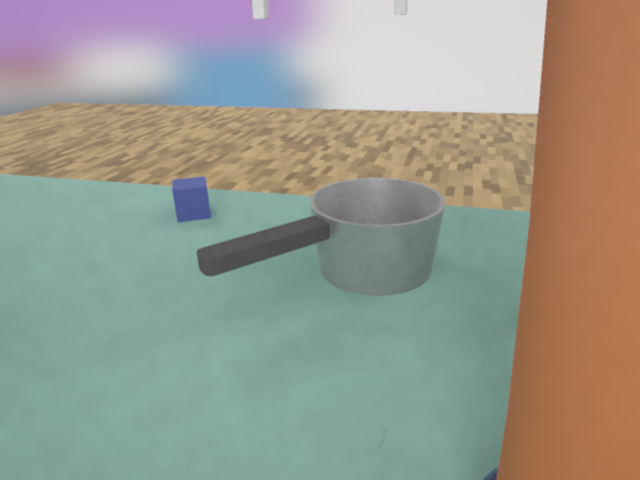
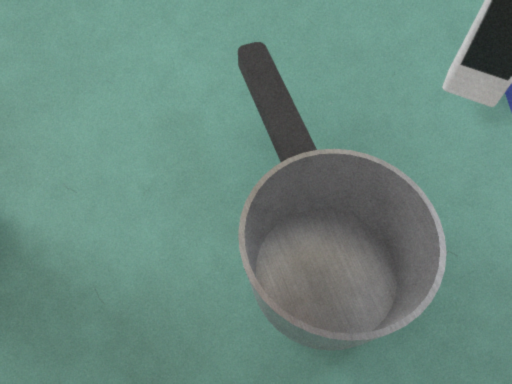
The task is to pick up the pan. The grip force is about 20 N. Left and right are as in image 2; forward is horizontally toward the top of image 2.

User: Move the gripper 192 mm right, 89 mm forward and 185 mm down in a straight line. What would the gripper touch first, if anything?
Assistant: Nothing
